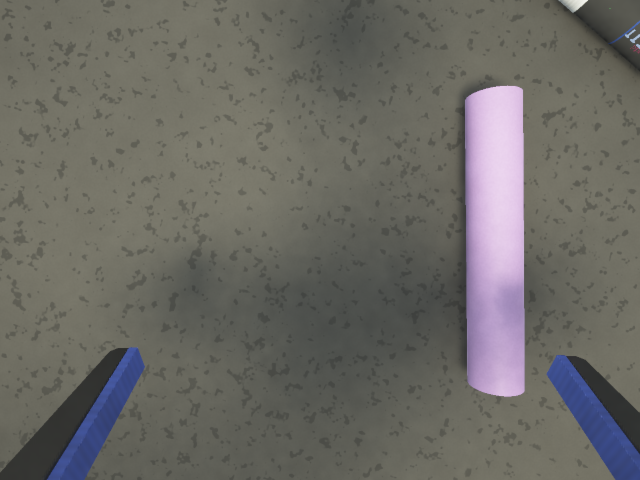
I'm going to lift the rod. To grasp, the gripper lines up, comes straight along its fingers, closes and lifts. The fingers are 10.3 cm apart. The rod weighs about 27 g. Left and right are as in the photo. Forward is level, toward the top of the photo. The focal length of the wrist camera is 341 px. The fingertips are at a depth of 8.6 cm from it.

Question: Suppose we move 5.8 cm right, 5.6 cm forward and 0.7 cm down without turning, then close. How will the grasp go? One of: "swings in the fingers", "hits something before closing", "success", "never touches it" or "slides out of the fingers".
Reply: never touches it
